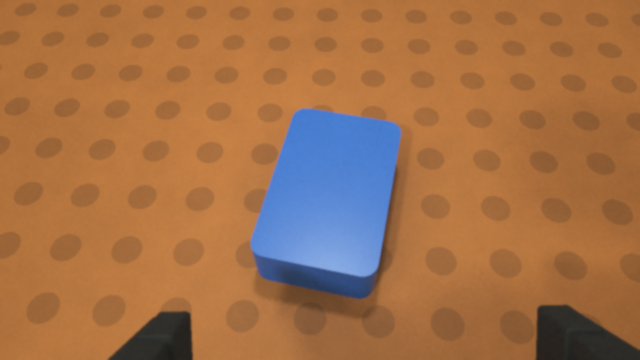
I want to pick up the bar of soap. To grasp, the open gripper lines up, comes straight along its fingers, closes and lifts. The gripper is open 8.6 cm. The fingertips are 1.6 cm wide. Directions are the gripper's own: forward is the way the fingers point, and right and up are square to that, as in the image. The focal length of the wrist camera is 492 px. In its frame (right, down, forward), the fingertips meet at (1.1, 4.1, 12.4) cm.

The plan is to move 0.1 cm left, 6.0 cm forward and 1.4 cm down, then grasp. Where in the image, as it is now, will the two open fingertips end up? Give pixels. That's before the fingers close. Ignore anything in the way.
(231, 312) and (461, 308)

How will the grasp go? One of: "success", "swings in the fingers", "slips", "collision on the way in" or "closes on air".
closes on air

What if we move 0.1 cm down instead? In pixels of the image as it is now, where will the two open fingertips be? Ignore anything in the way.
(193, 352) and (535, 346)
